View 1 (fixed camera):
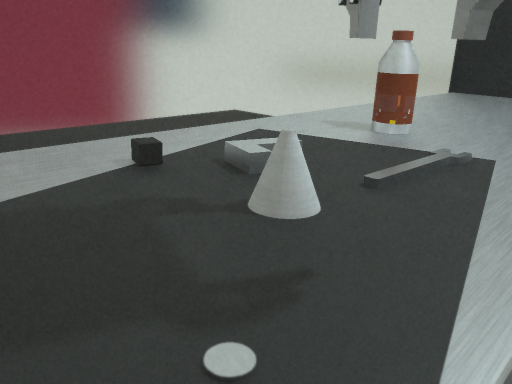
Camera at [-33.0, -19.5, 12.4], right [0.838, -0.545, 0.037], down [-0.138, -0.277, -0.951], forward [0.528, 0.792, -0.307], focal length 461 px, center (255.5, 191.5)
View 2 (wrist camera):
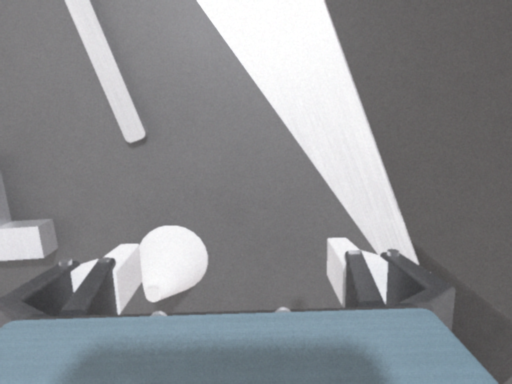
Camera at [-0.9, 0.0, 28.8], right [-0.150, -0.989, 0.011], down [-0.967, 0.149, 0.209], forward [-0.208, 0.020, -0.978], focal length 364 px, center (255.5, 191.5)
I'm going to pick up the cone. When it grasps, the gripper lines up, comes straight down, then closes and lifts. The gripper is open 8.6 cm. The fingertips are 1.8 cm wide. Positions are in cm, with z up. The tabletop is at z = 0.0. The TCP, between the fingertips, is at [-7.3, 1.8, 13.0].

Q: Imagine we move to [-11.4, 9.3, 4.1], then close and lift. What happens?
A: It's held firmly, and lifts cleanly.

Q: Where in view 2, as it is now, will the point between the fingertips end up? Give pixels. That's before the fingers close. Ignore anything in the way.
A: [147, 279]

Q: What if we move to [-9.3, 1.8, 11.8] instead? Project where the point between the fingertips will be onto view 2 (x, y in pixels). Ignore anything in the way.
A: [241, 287]

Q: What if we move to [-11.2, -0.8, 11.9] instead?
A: [298, 314]
